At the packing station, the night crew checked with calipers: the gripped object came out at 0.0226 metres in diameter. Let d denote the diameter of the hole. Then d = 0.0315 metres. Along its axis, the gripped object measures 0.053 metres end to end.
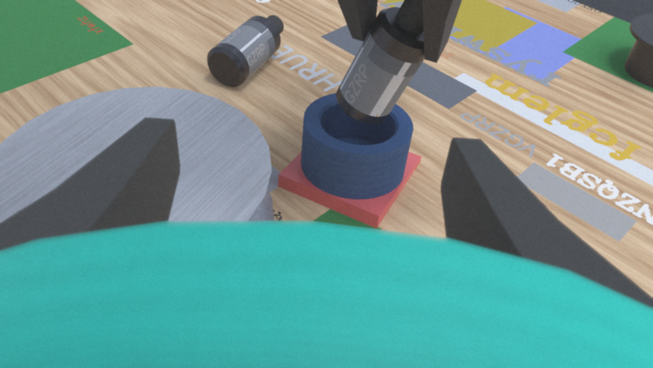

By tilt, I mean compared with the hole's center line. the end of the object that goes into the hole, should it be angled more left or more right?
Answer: right
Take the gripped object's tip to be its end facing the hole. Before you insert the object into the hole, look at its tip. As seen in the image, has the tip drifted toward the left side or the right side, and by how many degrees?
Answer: The left side, 19 degrees
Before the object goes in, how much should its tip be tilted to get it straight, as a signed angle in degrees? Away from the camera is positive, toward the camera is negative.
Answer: -5°
